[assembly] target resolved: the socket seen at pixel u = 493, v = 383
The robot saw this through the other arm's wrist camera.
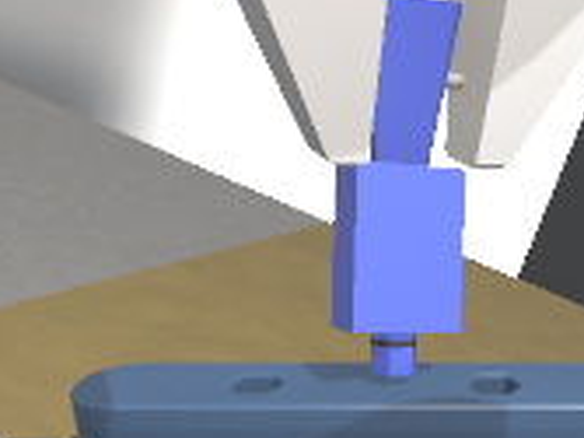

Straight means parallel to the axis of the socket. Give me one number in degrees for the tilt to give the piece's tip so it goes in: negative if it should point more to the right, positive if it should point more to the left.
-2°
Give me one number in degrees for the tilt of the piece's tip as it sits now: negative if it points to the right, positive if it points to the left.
+2°
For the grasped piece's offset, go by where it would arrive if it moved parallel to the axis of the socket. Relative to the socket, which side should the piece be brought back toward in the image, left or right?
Right
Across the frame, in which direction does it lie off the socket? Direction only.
left
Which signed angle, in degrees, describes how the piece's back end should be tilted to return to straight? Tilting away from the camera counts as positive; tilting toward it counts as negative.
-14°
